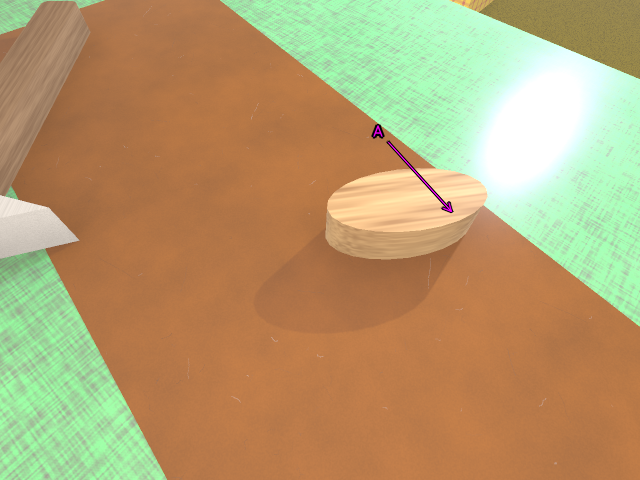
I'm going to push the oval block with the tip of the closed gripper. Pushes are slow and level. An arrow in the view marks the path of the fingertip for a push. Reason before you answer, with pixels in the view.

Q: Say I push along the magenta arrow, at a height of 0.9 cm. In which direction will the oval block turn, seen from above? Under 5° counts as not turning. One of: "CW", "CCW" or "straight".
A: Center of mass: (403, 213)
Path: (388, 142) to (451, 211)
Looking along the push, its line passes 2.8 cm left of the center of mass.
Pushing on the left turns it clockwise.
Answer: CW
